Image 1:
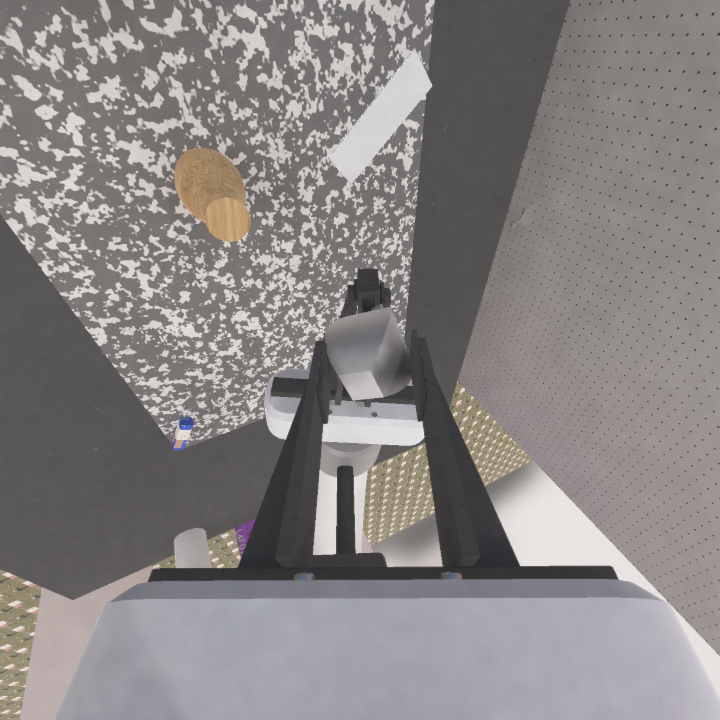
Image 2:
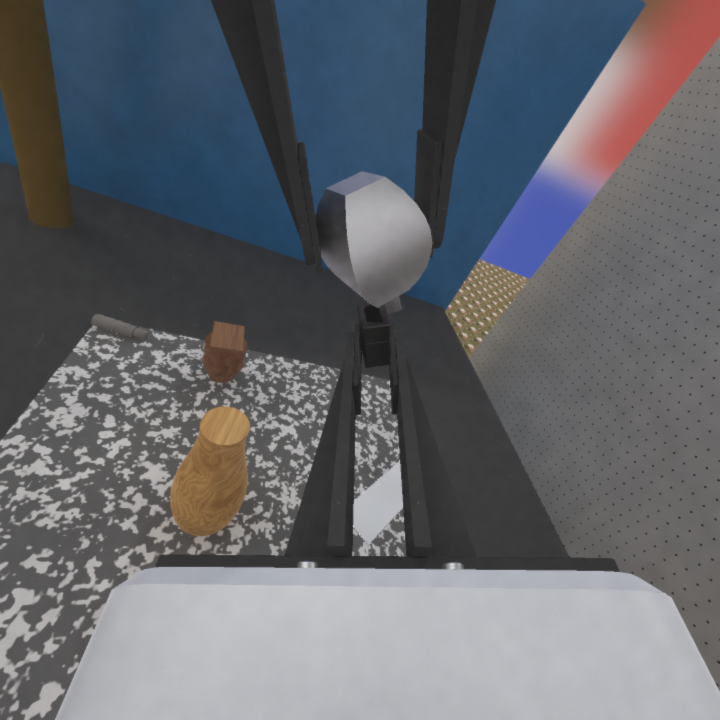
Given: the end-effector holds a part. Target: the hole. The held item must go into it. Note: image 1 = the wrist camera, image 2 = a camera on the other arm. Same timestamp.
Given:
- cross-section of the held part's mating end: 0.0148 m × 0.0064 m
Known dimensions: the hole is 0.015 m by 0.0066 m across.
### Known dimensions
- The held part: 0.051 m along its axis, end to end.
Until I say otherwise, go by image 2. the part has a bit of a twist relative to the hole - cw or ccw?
ccw
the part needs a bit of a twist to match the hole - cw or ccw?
cw
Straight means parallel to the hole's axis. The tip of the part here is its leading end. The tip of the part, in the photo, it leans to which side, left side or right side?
right
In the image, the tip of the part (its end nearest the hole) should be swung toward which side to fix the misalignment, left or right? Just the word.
left
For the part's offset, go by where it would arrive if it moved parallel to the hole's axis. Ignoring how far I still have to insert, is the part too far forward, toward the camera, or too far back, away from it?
It's too far forward.
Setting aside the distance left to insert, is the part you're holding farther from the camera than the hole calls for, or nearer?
Nearer
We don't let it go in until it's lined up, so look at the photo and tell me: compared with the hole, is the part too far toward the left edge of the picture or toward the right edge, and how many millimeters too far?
Toward the right edge, 6.3 mm
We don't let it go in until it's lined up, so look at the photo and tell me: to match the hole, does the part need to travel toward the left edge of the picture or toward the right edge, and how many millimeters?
Toward the left edge, 6.3 mm
